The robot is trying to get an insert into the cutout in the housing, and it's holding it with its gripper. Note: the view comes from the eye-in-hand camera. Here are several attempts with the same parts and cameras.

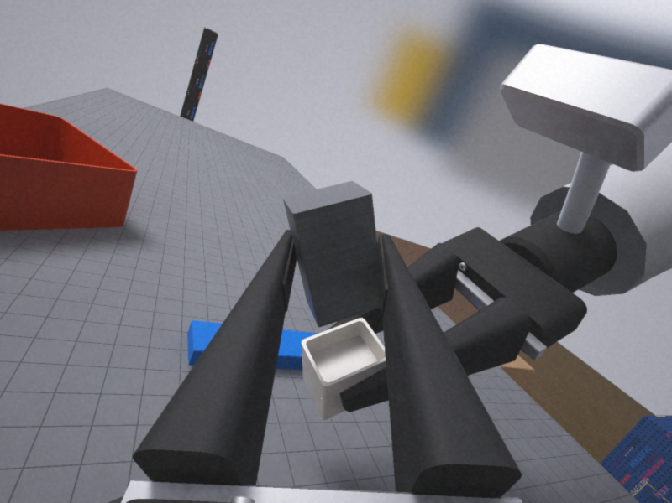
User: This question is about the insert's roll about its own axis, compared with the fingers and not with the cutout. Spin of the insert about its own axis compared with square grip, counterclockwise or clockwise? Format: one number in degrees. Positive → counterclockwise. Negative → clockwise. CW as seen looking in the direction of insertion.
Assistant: +19
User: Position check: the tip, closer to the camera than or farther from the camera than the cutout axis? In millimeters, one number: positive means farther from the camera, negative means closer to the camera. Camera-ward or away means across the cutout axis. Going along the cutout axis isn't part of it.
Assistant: +6
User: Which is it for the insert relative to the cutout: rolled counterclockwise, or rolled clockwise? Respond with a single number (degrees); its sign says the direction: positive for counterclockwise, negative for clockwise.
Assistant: -8
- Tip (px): [343, 302]
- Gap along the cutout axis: 27 mm

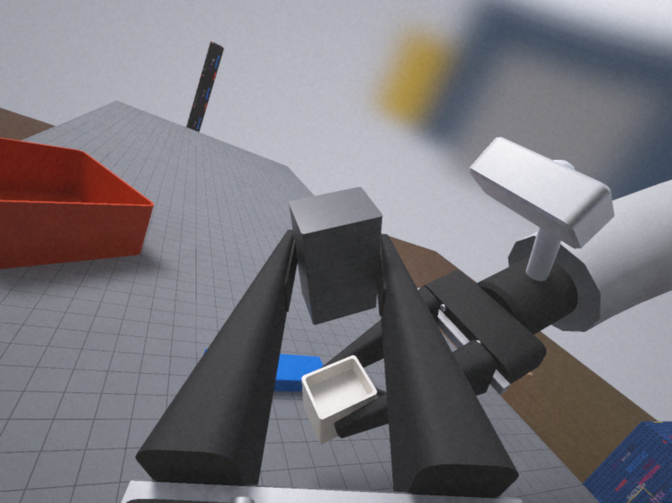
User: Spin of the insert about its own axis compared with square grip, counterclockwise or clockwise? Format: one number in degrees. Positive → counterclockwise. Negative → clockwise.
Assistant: +20
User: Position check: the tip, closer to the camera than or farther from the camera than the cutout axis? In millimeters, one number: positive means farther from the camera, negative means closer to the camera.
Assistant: +7
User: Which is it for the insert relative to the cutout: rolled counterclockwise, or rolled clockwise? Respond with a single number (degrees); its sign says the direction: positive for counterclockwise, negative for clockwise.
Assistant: -8
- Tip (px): [338, 298]
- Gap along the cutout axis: 67 mm

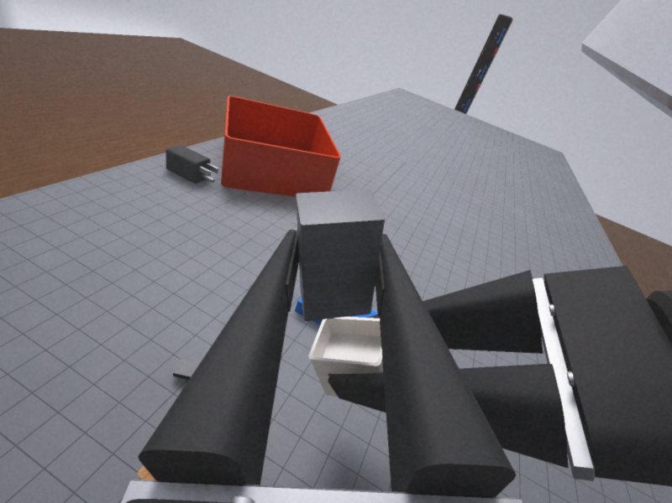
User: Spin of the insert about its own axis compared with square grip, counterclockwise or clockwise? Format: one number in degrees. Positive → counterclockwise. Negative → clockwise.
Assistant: +11
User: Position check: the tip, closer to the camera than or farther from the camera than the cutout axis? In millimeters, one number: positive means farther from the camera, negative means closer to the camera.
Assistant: +5
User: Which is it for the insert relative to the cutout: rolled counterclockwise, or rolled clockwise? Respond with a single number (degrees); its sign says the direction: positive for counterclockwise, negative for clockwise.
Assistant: +26
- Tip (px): [334, 299]
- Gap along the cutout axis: 24 mm

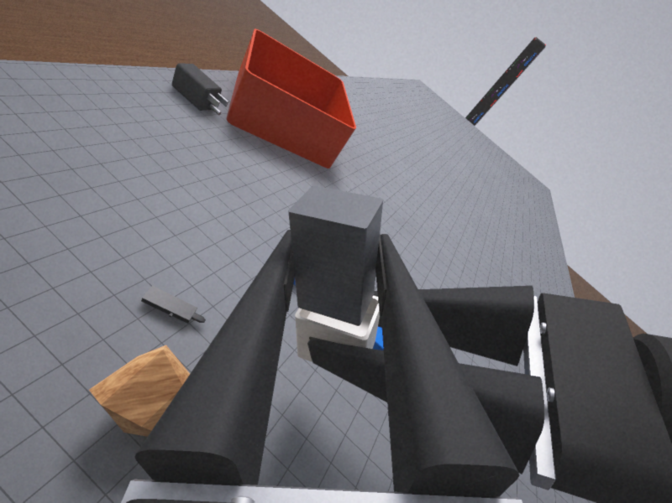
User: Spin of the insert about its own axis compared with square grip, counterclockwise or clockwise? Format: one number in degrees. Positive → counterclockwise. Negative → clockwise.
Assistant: -20
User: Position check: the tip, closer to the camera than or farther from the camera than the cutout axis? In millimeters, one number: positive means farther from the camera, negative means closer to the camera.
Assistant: -2
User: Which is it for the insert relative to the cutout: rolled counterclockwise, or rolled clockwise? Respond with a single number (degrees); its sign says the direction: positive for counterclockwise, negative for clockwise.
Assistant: -1
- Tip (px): [336, 299]
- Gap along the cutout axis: 7 mm

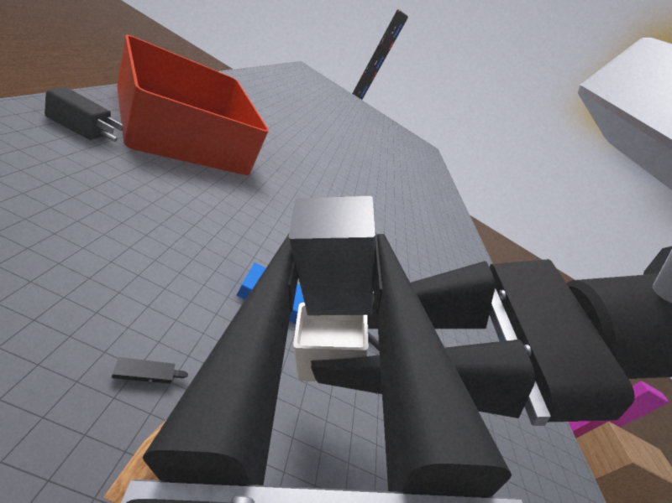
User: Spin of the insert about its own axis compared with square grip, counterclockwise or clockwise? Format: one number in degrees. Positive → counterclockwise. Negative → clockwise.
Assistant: 0
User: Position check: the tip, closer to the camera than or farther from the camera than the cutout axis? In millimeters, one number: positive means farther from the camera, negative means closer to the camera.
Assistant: +4
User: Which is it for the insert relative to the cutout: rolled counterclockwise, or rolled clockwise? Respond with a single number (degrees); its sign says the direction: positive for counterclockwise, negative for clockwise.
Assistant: 0
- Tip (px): [339, 295]
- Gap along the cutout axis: 18 mm

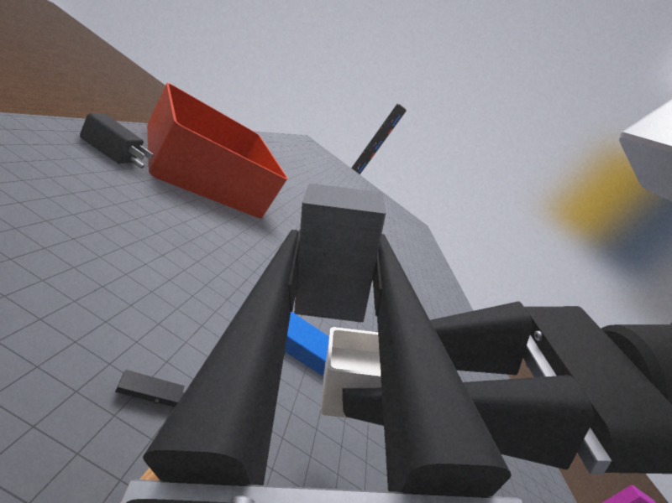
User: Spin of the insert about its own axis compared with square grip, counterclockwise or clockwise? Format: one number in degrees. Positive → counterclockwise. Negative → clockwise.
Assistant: -1
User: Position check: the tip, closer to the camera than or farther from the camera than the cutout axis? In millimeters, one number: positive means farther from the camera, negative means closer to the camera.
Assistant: +3
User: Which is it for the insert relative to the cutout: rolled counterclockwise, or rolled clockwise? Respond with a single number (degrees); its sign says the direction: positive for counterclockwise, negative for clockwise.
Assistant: 0
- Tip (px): [330, 302]
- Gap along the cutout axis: 24 mm
